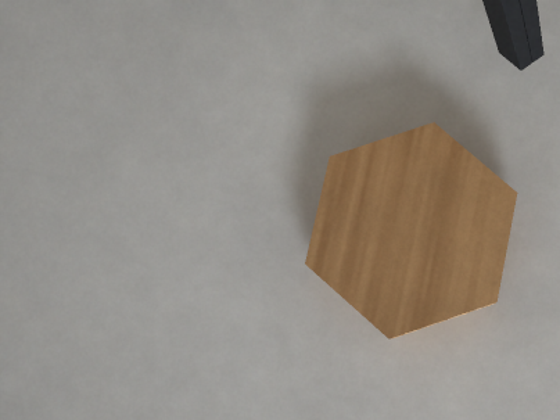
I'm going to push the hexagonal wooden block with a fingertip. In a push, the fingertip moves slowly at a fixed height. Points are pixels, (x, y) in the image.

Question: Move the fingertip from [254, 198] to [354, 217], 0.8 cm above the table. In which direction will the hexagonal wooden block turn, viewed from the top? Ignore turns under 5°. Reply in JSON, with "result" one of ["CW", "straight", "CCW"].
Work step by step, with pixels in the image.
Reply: In the image, it goes mostly right.
The center of mass is at [413, 232].
The push's line passes through the center of mass.
Pushing right, through the center of mass, slides it with almost no turn.
Answer: {"result": "straight"}
